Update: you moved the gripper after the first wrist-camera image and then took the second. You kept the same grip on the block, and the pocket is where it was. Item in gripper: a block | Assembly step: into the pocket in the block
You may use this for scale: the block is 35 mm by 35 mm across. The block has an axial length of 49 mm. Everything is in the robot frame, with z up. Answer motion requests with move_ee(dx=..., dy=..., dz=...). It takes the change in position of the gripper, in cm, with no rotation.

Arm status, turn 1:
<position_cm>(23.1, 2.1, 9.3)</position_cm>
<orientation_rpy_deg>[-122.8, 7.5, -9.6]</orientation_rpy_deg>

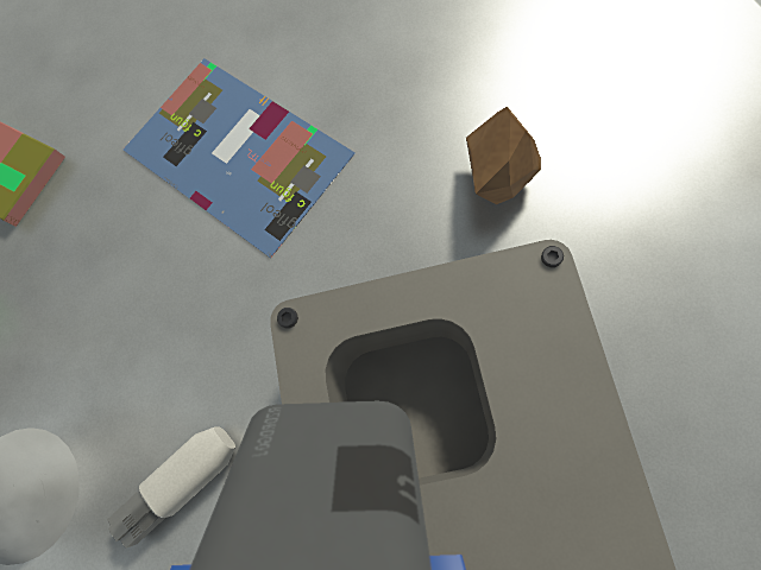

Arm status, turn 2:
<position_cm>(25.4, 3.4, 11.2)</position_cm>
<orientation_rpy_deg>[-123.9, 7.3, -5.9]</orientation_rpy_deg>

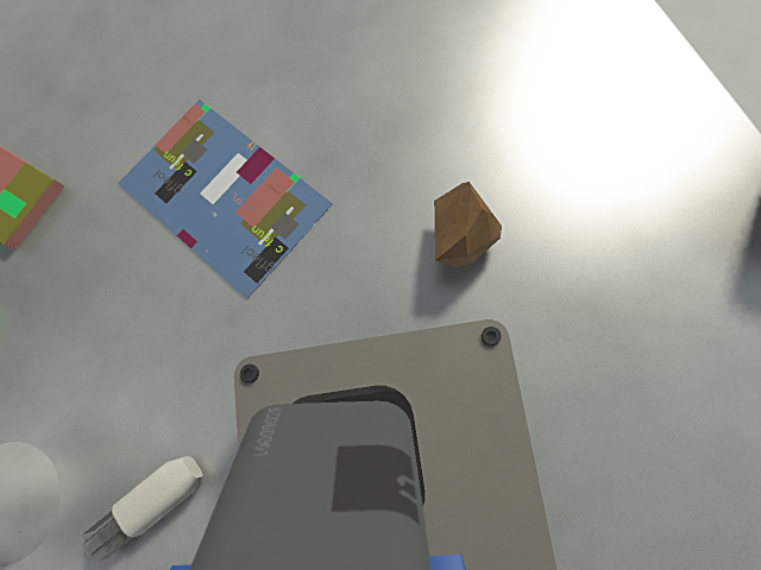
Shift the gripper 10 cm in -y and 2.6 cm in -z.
move_ee(dx=0.0, dy=-10.0, dz=-2.6)
